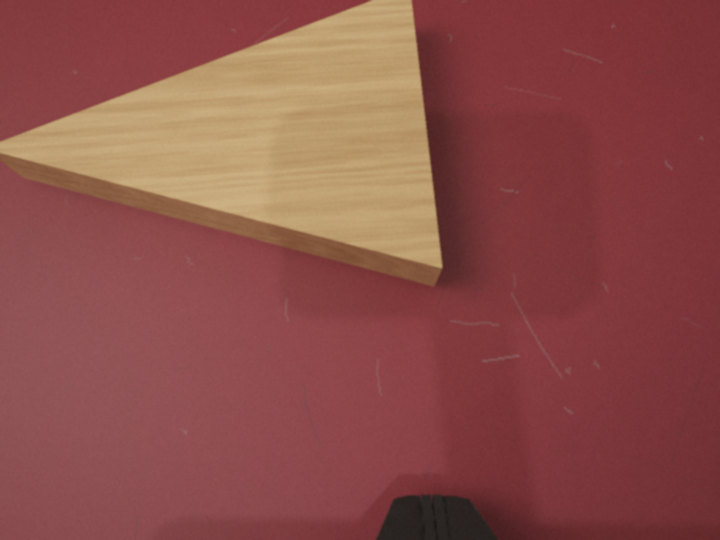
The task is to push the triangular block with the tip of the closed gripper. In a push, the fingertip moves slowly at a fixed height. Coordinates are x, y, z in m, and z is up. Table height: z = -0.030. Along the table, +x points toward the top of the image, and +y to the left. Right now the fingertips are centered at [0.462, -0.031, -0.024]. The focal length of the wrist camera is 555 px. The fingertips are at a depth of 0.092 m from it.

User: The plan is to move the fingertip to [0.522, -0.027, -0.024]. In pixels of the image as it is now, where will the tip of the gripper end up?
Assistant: [402, 174]

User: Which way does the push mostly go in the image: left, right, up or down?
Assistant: up

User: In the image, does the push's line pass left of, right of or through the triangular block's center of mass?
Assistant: Right of it

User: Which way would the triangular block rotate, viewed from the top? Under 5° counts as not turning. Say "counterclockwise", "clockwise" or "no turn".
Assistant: counterclockwise
